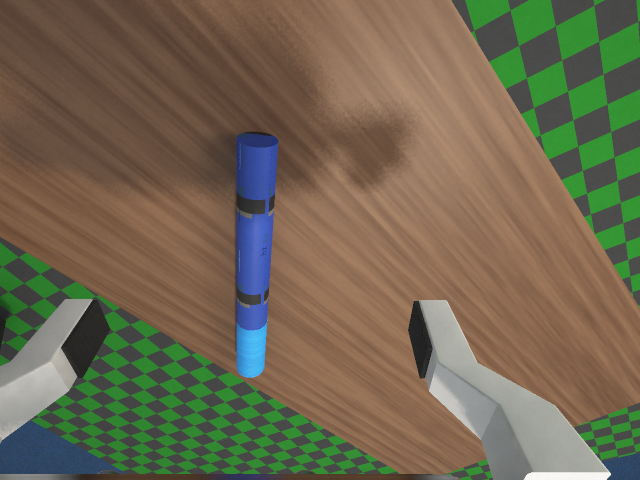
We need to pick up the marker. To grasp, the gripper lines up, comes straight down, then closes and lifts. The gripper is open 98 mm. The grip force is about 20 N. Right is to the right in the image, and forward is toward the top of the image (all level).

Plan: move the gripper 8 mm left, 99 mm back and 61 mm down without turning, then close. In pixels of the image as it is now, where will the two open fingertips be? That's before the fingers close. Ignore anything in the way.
(190, 355) and (355, 356)

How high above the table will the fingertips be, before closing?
4 mm

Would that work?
Yes
